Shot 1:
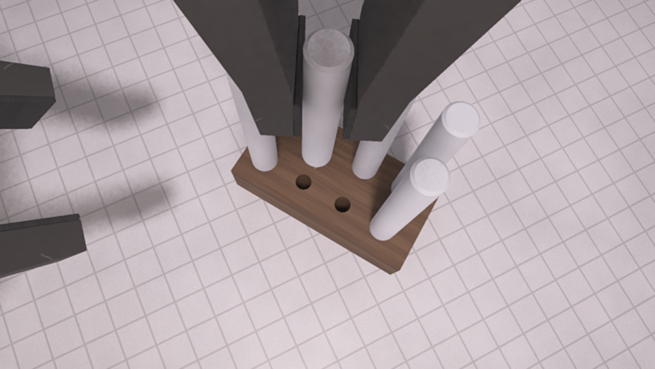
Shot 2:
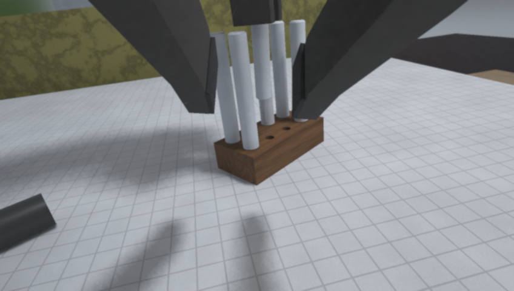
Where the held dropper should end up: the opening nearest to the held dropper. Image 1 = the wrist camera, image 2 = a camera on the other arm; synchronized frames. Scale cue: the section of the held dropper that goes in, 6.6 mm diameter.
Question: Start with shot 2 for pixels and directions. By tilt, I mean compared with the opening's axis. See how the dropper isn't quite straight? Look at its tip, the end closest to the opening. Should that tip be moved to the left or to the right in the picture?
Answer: Right
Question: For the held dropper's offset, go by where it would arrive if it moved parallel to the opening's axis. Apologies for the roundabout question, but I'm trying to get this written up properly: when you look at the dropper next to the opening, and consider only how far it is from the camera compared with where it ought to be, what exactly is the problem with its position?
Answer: It's too far from the camera
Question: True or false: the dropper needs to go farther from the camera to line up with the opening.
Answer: False
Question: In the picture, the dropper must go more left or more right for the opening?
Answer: More right
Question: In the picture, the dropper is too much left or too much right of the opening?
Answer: Too much left
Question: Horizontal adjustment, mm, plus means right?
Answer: 2 mm
